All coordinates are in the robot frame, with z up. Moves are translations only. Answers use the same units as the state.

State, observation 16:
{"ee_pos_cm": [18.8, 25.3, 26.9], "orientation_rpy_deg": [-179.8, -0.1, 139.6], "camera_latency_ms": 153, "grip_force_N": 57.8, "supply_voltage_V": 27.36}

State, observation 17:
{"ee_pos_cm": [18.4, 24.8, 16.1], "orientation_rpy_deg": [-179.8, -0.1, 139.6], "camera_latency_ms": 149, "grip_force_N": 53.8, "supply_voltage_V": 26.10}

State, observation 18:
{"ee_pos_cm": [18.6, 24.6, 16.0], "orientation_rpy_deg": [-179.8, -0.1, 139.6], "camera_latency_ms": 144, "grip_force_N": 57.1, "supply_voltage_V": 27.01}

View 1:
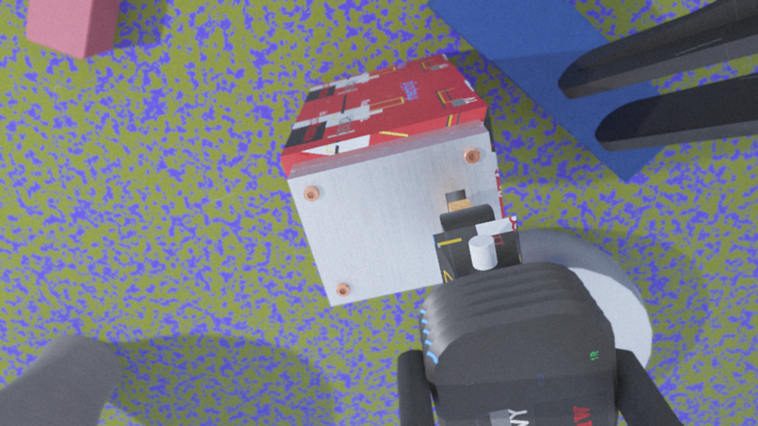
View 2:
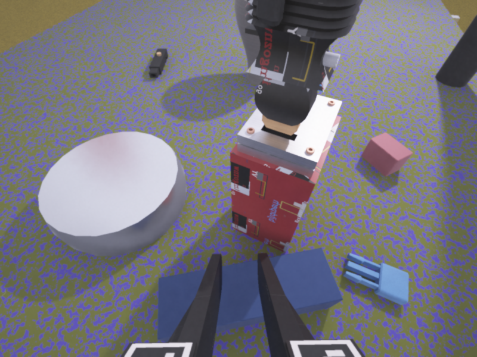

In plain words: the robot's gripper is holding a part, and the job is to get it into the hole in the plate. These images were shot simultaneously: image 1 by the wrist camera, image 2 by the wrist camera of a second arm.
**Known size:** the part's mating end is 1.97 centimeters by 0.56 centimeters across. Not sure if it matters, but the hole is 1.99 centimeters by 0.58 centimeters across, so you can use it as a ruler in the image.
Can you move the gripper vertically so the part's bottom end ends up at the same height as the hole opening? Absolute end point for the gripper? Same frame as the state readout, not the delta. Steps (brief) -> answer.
Now at [18.6, 24.6, 16.0]
Move by [0.0, 0.0, -0.2]
x: 18.6 + 0.0 = 18.6
y: 24.6 + 0.0 = 24.6
z: 16.0 - 0.2 = 15.8
Answer: [18.6, 24.6, 15.8]
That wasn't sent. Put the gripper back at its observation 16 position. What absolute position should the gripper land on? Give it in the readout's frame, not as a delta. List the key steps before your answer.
Now at [18.6, 24.6, 16.0]
Move by [0.2, 0.7, 10.9]
x: 18.6 + 0.2 = 18.8
y: 24.6 + 0.7 = 25.3
z: 16.0 + 10.9 = 26.9
Answer: [18.8, 25.3, 26.9]
